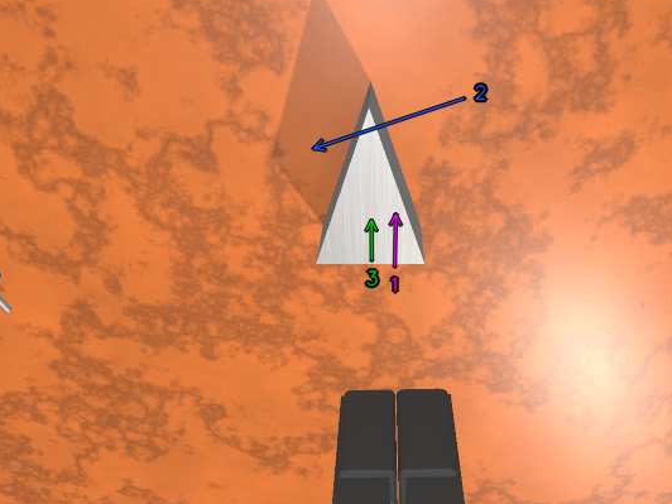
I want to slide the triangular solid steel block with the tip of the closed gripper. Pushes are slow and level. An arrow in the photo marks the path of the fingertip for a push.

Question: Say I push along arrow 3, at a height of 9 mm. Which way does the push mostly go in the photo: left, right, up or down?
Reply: up

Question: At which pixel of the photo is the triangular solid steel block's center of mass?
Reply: (370, 198)

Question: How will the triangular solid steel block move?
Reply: It slides along with almost no turn.
